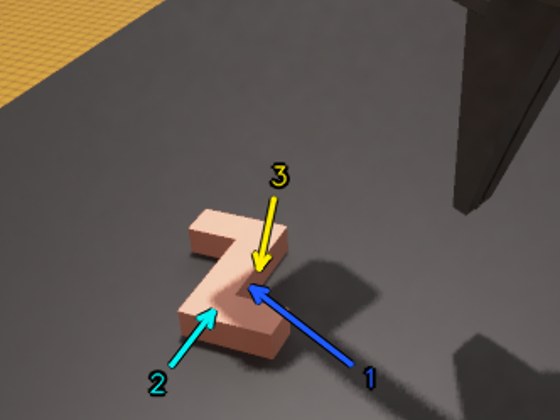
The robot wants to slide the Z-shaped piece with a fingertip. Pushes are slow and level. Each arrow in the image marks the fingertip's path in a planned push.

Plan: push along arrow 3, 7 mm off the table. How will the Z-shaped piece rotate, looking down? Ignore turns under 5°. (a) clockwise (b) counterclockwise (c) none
a
